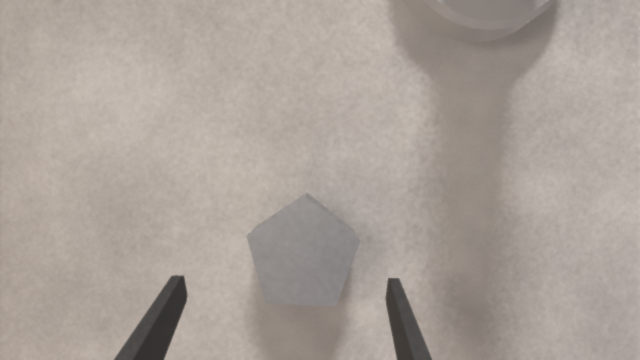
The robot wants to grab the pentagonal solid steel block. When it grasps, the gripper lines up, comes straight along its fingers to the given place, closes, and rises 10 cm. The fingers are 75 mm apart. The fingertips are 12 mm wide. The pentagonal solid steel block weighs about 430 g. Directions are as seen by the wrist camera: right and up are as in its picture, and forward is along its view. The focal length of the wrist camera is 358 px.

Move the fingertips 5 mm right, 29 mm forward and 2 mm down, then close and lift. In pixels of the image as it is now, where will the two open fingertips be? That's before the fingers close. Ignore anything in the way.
[221, 270] and [386, 272]

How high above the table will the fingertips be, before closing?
30 mm

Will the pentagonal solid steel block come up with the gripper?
No
